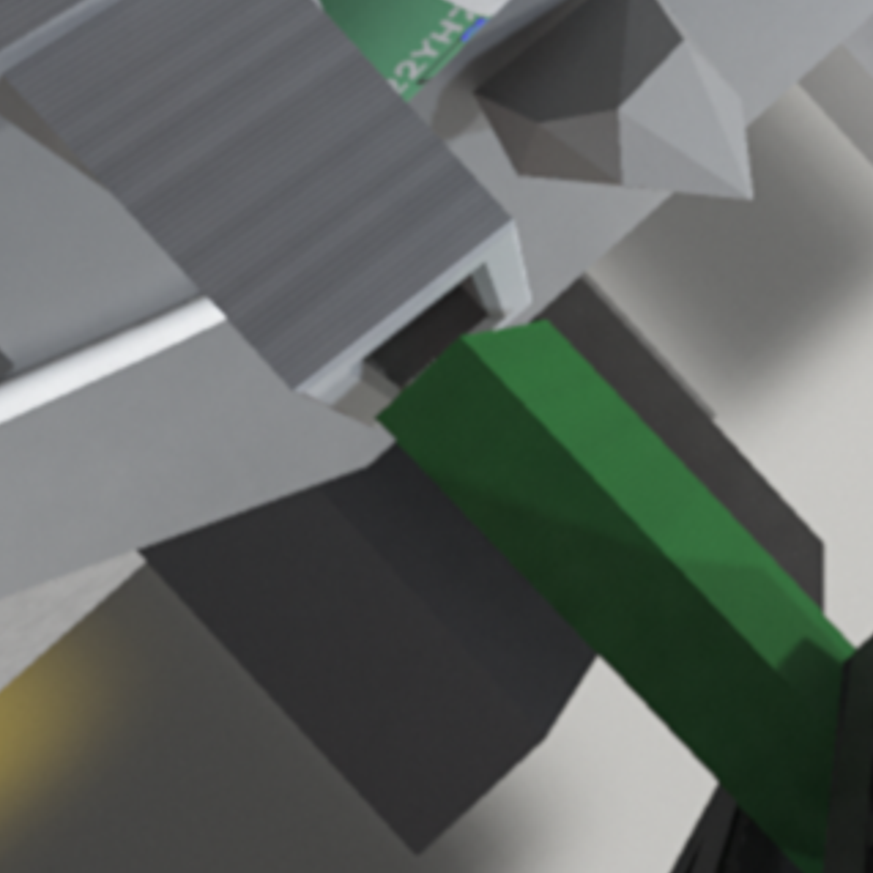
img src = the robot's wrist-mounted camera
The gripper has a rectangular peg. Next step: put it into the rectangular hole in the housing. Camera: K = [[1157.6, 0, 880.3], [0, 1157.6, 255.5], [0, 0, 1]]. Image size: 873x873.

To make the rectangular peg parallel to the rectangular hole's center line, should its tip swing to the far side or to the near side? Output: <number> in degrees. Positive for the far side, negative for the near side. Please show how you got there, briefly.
Tip at (470, 363)
30 mm back along its center line: (750, 660)
If it were straight, that would be at (745, 664)
The difference has a component of 0.7 px to the near side
At about 2.42 px/mm, that's 0.7 / 2.42 = 0.3 mm
Its tail end leans asin(0.3 / 30) = 1° that way, so its tip points to the far side
So: -1

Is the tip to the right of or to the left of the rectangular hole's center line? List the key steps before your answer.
Tip at (470, 363), rectangular hole at (437, 340)
Gap along the axis ≈ 2.6 mm
Pushed straight in, it lands at (446, 337)
Its miss has a component of 8.8 px right
Scale that way ≈ 14.46 px/mm
Offset = 8.8 / 14.46 = 0.6 mm
So: right

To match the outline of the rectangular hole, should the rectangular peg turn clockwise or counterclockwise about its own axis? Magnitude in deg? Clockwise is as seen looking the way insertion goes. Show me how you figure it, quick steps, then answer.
Across its tip, its midline runs from (432, 399) to (508, 326)
Matched to the rectangular hole, that would run from (427, 399) to (512, 327)
So it's rolled about 19° counterclockwise
So: 19° clockwise
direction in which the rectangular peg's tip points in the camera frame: [-0.69, -0.73, 0.00]
